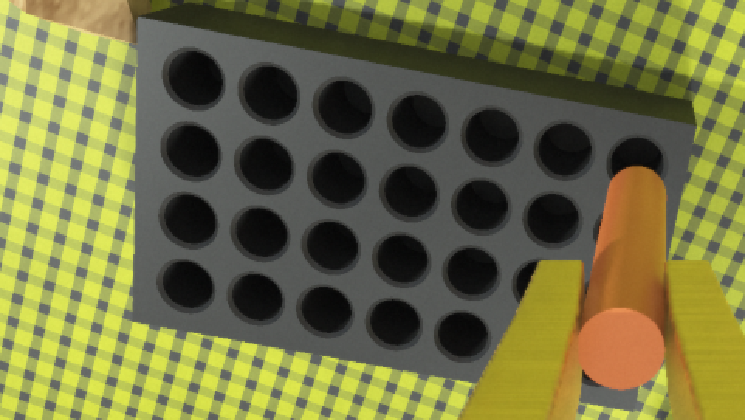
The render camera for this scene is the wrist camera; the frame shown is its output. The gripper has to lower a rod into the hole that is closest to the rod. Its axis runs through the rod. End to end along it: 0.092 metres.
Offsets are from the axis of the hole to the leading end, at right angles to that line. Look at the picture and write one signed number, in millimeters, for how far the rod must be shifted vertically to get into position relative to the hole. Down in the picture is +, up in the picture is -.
+1 mm
